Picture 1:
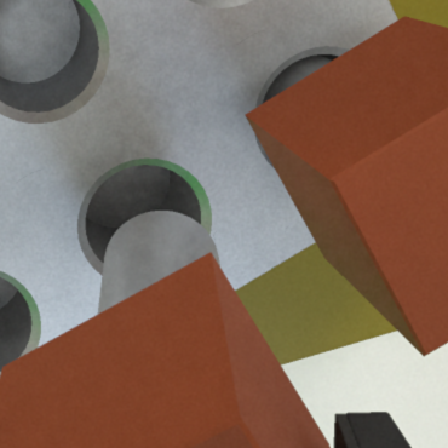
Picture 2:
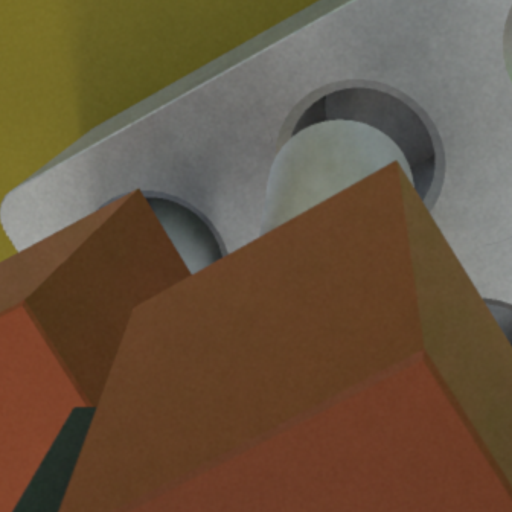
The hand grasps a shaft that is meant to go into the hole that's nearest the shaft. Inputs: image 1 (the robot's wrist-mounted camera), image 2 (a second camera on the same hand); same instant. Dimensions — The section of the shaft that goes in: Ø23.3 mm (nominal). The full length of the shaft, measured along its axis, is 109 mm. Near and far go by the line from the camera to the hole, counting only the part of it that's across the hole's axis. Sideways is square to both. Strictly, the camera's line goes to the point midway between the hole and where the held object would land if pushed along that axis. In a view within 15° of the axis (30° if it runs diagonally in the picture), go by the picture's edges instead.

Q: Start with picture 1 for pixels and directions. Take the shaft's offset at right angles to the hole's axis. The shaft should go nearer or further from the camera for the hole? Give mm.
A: Nearer, 2 mm.
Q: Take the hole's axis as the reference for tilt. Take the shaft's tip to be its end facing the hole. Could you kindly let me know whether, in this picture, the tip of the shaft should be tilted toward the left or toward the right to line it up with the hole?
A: The tip should be tilted toward the left.
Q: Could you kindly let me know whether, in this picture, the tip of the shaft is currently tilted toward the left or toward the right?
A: The tip is tilted toward the right.
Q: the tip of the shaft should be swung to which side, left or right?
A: left
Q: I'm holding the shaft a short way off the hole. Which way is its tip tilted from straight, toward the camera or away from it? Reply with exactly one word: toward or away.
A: away
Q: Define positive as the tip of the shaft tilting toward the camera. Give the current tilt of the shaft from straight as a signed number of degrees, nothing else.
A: -5
